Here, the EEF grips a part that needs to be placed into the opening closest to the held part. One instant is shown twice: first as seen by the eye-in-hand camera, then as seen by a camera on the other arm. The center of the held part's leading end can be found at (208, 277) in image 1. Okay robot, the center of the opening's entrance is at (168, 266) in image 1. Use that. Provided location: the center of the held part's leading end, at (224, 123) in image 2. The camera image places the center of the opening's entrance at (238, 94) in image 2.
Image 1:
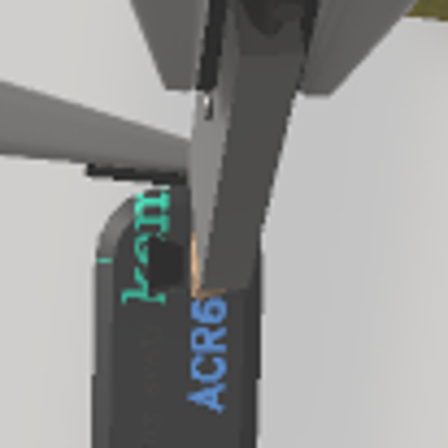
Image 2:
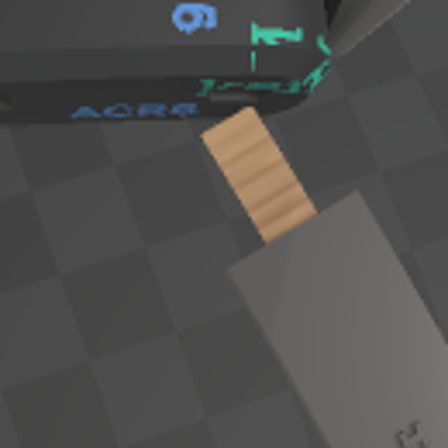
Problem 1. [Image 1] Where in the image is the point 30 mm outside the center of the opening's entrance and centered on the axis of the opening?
(170, 282)

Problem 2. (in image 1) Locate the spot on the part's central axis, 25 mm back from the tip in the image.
(228, 164)

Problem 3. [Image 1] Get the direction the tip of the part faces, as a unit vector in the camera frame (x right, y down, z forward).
[-0.02, 0.35, 0.93]

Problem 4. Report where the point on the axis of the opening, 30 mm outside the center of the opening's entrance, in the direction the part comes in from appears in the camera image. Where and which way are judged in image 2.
(255, 409)

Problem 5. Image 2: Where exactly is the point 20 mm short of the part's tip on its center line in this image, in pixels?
(328, 295)

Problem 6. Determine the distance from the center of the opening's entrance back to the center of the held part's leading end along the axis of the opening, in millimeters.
1.6

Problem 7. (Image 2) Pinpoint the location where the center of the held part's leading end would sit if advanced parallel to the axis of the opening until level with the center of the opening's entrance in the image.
(223, 107)

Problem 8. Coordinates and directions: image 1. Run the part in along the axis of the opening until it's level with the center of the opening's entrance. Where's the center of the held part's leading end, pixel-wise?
(207, 276)

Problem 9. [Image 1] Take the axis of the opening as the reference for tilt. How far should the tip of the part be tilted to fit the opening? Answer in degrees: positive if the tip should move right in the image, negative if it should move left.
+2°

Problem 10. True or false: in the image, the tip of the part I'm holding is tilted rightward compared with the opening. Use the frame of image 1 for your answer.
False

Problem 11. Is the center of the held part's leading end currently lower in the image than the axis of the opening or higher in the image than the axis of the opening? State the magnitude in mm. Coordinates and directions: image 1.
1.0 mm lower

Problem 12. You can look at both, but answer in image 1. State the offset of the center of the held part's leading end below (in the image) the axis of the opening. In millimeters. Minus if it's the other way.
1.0

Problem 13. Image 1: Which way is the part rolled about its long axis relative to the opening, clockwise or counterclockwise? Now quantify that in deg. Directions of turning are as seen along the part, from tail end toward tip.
5° counterclockwise

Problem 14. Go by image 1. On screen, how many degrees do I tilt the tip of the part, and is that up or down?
28°, up

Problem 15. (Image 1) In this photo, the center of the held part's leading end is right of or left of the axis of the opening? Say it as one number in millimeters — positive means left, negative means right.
-4.4

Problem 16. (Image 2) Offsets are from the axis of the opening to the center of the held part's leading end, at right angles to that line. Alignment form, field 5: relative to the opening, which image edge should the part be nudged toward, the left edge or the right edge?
Right edge

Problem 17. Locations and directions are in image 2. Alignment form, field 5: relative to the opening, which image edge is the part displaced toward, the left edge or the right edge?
Left edge
